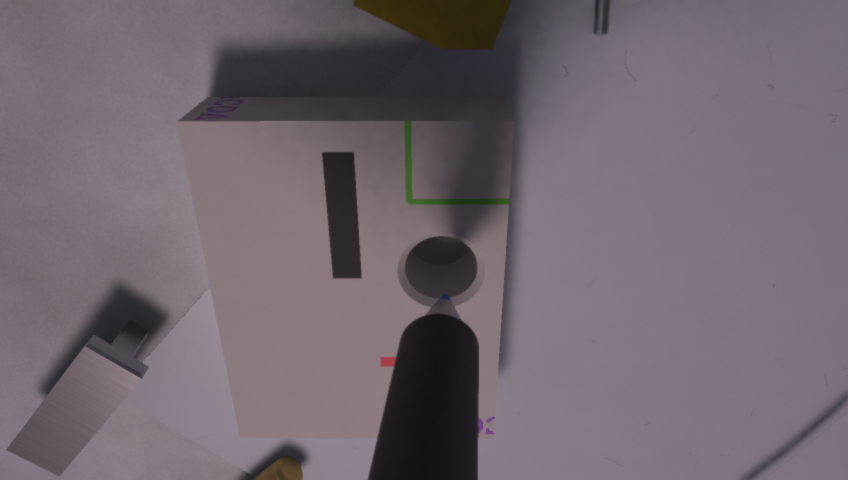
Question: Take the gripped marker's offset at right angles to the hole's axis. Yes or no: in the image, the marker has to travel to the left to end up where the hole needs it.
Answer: Yes
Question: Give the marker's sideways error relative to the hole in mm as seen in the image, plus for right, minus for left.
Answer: +1 mm
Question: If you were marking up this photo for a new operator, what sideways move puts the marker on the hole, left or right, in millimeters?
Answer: Left, 1 mm
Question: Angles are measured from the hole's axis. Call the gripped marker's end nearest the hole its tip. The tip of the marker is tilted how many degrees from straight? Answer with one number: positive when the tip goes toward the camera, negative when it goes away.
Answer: -5°
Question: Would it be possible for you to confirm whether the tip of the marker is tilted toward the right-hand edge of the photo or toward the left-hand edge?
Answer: It is tilted toward the right-hand edge.
